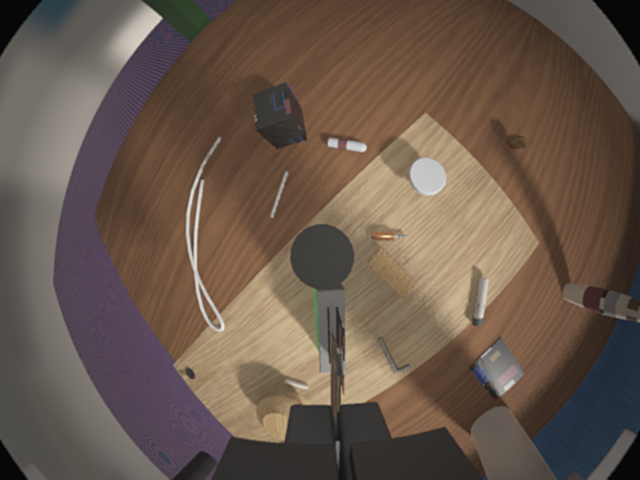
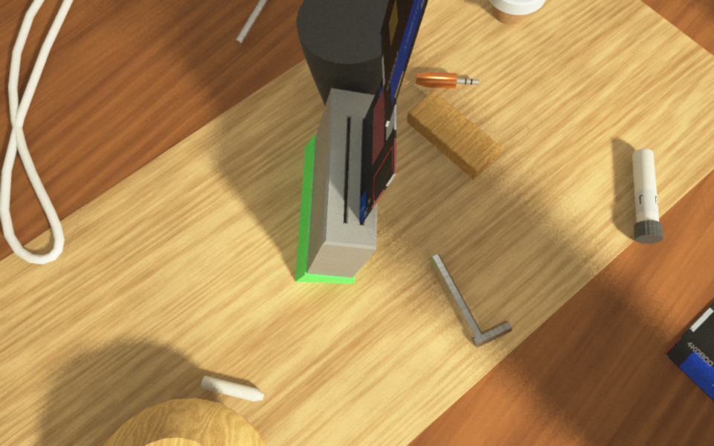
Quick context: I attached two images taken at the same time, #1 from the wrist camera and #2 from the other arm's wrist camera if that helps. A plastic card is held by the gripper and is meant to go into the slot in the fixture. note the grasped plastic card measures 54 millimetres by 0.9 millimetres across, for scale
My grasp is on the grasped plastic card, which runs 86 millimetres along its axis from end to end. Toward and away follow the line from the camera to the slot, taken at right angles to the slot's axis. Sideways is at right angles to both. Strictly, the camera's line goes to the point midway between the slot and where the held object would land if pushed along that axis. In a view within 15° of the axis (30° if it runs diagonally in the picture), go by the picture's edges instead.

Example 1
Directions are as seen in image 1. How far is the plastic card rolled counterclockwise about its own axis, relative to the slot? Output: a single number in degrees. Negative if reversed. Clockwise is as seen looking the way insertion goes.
-2
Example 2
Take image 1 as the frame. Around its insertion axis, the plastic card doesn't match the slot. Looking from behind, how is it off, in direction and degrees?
Clockwise by 2°
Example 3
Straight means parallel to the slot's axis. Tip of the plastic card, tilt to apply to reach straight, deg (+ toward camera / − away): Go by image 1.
18°
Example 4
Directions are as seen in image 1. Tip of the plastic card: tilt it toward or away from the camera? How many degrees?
Toward, 18°
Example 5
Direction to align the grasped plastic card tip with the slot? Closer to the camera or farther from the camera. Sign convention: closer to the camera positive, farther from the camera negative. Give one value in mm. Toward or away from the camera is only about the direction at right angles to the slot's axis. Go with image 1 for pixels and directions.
-2
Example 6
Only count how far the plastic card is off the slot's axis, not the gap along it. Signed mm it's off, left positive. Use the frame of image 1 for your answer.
2 mm
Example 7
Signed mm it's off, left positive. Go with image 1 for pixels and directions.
2 mm
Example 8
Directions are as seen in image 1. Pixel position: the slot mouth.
(329,337)
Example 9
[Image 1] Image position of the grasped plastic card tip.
(331,375)
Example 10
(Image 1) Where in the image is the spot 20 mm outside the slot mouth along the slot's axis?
(330,346)
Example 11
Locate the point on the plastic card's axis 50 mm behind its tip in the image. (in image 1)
(333,403)
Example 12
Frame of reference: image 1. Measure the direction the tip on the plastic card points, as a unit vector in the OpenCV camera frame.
[0.04, 0.30, 0.95]
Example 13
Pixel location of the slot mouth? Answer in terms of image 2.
(347,167)
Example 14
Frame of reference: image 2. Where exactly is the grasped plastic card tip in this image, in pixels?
(383,75)
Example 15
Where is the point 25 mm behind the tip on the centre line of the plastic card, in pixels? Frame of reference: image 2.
(402,10)
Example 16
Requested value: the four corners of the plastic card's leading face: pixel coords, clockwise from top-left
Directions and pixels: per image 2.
(380,34), (382,35), (387,124), (385,123)
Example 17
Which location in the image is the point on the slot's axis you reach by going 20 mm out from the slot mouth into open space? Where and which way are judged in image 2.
(357,146)
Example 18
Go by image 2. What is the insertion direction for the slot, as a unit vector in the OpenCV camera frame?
[-0.23, 0.35, 0.91]
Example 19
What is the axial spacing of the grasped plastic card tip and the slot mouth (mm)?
69 mm
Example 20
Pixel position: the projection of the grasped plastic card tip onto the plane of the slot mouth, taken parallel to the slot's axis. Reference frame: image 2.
(343,163)
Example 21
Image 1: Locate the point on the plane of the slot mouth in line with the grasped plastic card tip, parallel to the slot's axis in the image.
(326,335)
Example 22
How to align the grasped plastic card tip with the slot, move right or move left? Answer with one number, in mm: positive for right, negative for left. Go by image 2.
+2
